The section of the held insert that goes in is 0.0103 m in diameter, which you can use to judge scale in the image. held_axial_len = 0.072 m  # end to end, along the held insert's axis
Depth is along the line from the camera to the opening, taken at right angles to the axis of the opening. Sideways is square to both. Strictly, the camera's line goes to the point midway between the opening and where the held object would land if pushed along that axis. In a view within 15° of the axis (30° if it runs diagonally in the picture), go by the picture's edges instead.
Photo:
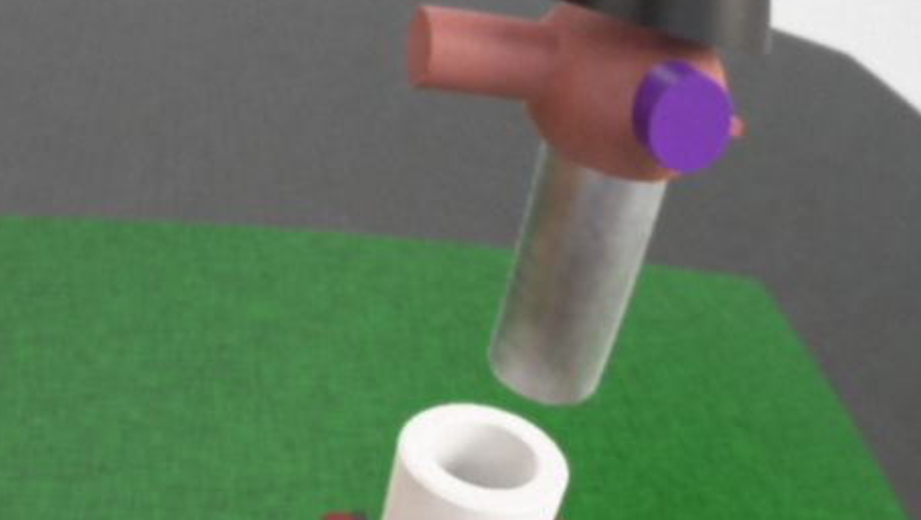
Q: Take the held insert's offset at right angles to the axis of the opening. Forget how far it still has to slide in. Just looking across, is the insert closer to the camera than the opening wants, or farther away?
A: farther away
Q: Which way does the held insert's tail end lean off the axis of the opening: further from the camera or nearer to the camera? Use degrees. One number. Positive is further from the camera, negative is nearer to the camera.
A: -3.5
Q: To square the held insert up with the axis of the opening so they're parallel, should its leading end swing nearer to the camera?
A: yes
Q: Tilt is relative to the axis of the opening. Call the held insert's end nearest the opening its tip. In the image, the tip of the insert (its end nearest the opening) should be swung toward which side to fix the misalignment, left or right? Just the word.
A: right
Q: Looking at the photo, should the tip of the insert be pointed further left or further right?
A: It should be pointed further right.
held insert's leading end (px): [541, 370]
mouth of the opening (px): [484, 452]
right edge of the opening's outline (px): [539, 468]
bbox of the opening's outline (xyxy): [429, 419, 539, 488]
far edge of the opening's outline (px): [494, 422]
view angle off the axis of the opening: 55.9°
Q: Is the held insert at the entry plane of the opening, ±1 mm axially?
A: no
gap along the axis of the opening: 8.2 mm
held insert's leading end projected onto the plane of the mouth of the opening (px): [519, 445]
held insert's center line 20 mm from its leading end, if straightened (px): [591, 153]
